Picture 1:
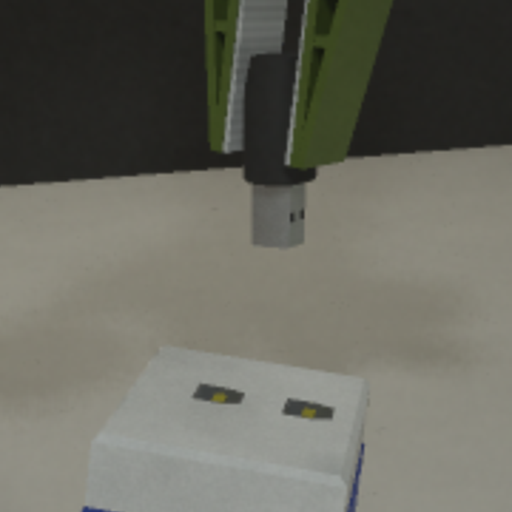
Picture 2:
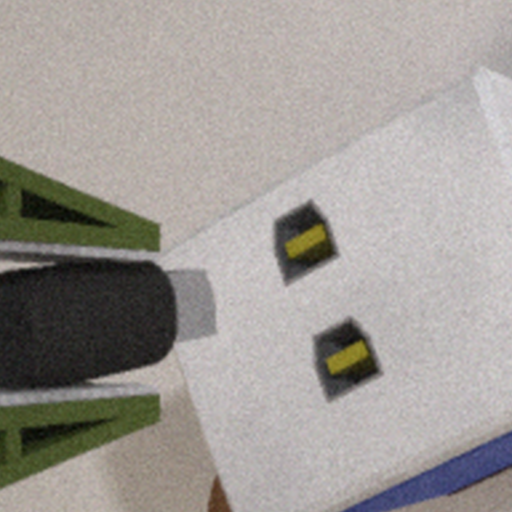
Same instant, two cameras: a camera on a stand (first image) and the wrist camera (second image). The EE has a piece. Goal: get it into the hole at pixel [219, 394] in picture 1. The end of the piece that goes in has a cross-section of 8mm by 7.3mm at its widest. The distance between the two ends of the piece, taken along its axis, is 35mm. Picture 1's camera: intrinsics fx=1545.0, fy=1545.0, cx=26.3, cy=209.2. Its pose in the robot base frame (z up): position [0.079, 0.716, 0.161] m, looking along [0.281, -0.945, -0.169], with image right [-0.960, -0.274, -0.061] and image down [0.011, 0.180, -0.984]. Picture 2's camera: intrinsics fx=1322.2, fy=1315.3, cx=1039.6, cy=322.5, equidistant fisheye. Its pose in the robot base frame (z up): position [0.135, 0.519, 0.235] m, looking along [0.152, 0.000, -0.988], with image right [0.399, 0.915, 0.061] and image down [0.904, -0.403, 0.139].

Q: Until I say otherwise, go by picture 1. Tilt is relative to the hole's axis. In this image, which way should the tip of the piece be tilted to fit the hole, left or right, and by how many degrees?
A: Left, 6 degrees

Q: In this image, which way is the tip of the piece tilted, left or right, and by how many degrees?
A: Right, 6 degrees

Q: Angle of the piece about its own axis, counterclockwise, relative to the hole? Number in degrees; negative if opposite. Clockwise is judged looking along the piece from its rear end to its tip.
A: -24

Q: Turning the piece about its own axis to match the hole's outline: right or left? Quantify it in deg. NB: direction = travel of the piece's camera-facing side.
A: Right, 24°

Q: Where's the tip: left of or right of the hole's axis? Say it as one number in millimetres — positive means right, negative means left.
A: 7.8
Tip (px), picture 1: [279, 244]
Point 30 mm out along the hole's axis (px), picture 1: [237, 242]
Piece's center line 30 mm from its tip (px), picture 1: [281, 82]
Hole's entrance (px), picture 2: [343, 357]
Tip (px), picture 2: [188, 301]
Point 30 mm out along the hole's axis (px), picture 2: [216, 363]
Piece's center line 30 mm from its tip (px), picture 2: [22, 330]
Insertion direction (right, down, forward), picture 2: [0.00, 0.00, 1.00]
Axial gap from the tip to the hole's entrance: 30.8 mm
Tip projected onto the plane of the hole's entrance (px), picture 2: [321, 305]
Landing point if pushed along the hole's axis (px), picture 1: [260, 401]

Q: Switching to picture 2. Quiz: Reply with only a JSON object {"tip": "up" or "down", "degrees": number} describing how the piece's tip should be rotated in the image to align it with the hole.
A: {"tip": "down", "degrees": 6}

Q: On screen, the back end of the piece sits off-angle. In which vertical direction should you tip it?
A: Up

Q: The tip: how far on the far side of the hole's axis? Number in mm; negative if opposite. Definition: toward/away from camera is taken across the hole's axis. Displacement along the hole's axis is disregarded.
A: 3.5

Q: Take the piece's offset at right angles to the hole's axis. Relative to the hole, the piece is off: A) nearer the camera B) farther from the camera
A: B
